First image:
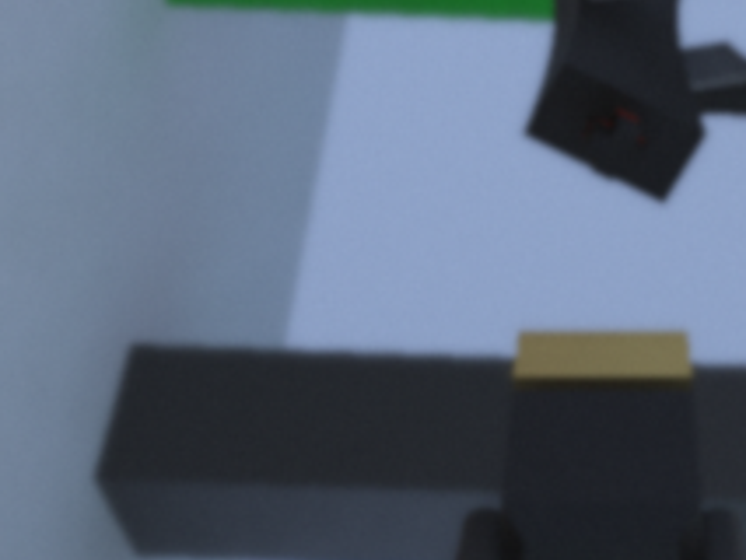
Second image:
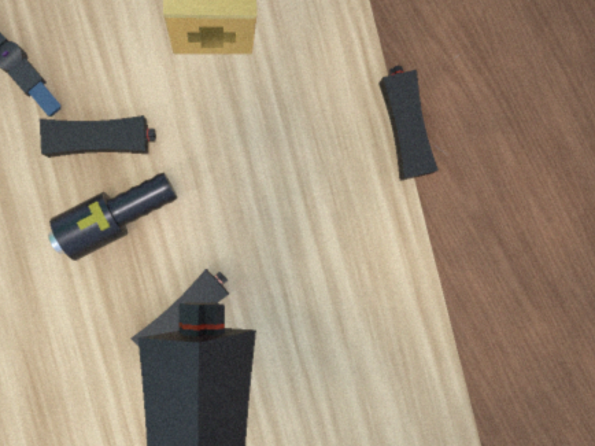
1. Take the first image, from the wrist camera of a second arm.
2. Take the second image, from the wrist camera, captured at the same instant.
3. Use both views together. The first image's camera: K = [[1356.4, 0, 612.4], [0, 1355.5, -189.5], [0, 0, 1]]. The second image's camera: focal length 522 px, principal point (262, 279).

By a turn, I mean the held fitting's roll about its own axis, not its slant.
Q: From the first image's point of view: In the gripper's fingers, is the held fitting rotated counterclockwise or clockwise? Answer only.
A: Clockwise

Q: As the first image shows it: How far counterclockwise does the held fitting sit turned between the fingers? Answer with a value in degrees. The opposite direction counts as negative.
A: -28

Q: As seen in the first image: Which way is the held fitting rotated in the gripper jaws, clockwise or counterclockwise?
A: Clockwise

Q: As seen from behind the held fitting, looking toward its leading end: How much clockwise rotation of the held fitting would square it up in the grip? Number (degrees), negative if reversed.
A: 28
